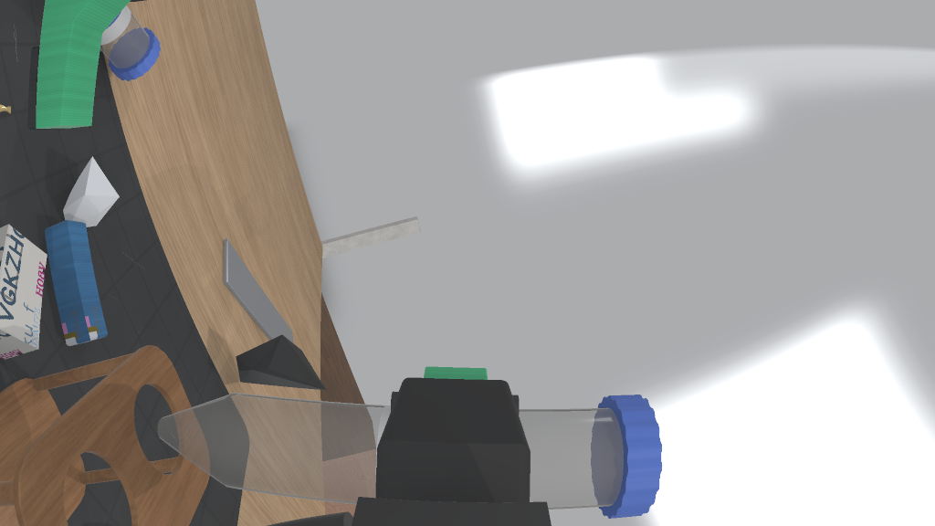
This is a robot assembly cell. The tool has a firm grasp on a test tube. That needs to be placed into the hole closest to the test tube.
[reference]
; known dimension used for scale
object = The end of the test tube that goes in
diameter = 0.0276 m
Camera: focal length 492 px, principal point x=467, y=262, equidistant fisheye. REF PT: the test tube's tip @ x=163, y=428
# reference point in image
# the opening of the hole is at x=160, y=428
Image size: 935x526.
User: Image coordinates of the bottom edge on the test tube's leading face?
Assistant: x=163, y=439
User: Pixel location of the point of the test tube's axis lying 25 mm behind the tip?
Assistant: x=234, y=440
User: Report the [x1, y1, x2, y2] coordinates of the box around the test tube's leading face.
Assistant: [157, 417, 169, 439]
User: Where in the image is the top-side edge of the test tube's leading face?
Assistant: x=163, y=417
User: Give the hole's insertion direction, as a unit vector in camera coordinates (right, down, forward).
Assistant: [-0.96, 0.25, -0.14]
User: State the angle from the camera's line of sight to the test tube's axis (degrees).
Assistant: 56.9
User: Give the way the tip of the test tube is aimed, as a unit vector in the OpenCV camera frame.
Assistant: [-1.00, -0.03, -0.02]
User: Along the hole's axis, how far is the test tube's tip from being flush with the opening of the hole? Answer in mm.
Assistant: 1 mm
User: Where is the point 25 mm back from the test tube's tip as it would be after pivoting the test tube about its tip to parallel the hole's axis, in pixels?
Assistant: x=233, y=413
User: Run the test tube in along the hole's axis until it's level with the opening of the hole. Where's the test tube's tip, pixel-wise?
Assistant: x=160, y=429
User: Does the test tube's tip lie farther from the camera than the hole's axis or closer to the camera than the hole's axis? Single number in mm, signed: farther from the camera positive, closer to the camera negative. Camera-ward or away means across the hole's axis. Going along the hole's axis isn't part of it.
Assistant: 0
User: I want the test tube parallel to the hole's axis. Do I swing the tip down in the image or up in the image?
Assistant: down
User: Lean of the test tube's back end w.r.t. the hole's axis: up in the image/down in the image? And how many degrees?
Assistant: 17.5° down
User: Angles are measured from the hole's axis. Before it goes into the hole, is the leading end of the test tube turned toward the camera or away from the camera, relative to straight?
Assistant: away
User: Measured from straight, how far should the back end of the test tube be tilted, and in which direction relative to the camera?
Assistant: 3.7°, away from the camera
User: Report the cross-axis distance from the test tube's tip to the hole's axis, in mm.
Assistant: 0
